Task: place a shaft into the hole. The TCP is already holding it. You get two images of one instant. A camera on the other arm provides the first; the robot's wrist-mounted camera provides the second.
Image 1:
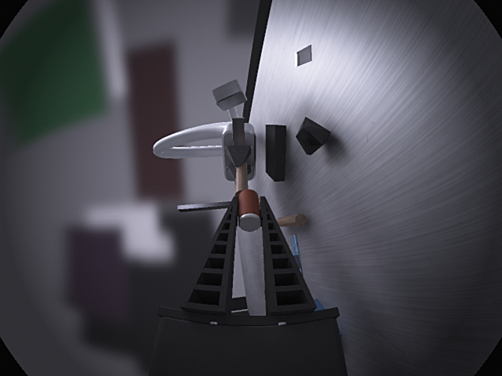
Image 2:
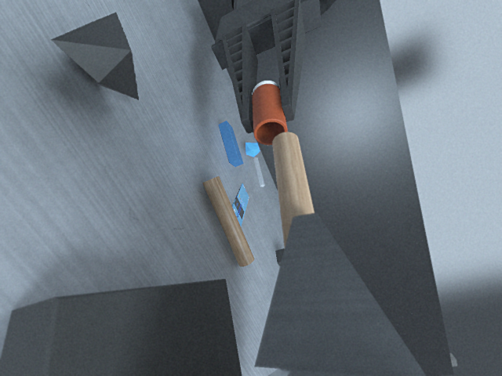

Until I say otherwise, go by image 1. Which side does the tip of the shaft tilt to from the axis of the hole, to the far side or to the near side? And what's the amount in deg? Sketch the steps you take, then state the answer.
Tip at (241, 195)
50 mm back along its center line: (241, 173)
If it were straight, that would be at (241, 173)
The difference has a component of 0.0 px to the near side
At about 0.68 px/mm, that's 0.0 / 0.68 = 0.0 mm
Its back end leans asin(0.0 / 50) = 0° that way
Answer: 0 degrees
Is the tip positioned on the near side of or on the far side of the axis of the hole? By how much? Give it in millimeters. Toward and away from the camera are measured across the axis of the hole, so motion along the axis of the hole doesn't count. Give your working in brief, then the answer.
Image 1: tip at (241, 195), hole at (248, 197)
Image 2: tip at (285, 142), hole at (270, 133)
Let g be the gap along the axis, d the offset away from image 1's camera, and s the offset to the right in image 1
s ≈ -7.2 mm
In image 1 it looks 1.6 mm out along the axis: 0.58 g - 0.81 d - 0.03 s = 1.6
In image 2 it looks 6.1 mm out along the axis: 0.67 g + 0.73 d + 0.15 s = 6.1
Solving: g = 7.1 mm, d = 3.4 mm
Answer: far side, 3.4 mm
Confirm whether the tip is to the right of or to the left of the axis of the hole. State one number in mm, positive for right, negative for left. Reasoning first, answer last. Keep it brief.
Tip at (241, 195), hole at (248, 197)
Gap along the axis ≈ 7.1 mm
Pushed straight in, it lands at (241, 199)
Its miss has a component of 7.0 px left
Scale that way ≈ 0.97 px/mm
Offset = 7.0 / 0.97 = 7.2 mm
Answer: -7.2
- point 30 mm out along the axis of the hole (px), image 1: (247, 182)
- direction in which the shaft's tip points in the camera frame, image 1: [0.04, 0.54, -0.84]
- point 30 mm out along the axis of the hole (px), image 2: (275, 173)
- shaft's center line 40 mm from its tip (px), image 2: (295, 202)
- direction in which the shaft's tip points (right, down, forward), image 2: [0.00, -0.84, 0.54]
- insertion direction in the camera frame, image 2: [0.00, -0.84, 0.54]
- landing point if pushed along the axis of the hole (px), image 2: (283, 133)
